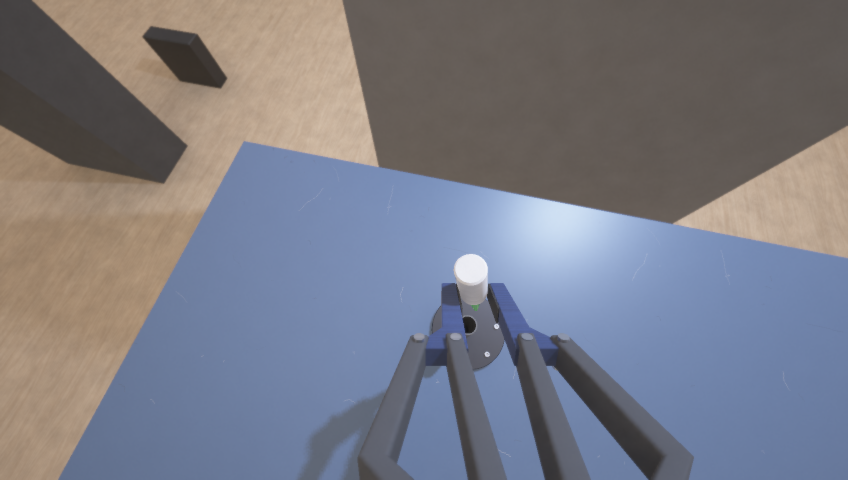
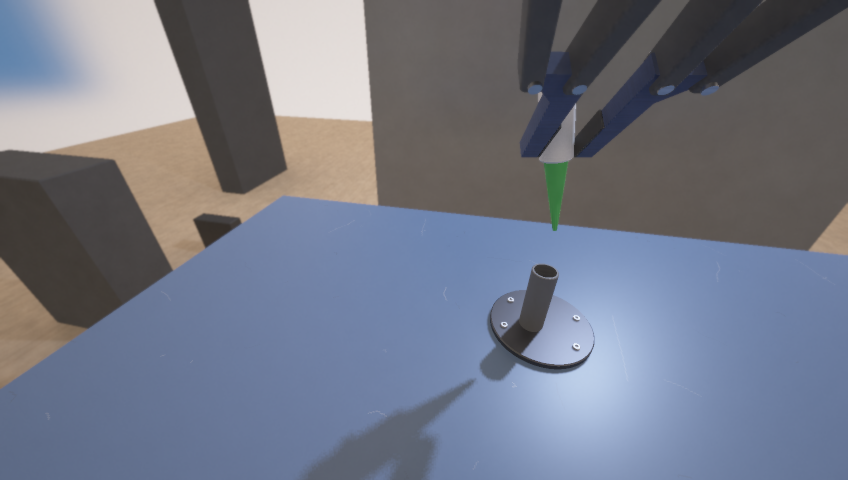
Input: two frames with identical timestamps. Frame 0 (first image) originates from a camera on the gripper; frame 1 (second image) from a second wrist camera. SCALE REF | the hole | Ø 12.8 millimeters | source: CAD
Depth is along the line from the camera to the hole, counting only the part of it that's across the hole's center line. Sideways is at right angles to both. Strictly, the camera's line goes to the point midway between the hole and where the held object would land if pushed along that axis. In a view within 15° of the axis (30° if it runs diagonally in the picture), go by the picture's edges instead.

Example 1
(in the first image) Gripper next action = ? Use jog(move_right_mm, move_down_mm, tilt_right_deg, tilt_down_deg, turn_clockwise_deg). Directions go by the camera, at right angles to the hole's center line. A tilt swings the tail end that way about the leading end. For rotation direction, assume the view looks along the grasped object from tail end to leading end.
jog(-2.9, 8.0, 11, 5, 0)
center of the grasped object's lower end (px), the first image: (475, 309)
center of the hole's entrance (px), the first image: (467, 324)
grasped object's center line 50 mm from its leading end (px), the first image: (472, 286)
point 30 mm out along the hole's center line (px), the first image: (473, 319)
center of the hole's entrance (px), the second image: (545, 270)
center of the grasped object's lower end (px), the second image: (554, 230)
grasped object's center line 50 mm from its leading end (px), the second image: (556, 140)
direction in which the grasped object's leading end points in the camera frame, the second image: [0.18, 0.88, 0.45]
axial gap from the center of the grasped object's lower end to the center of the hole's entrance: 22.9 mm
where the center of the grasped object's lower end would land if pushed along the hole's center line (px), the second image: (545, 262)
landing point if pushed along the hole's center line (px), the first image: (470, 314)
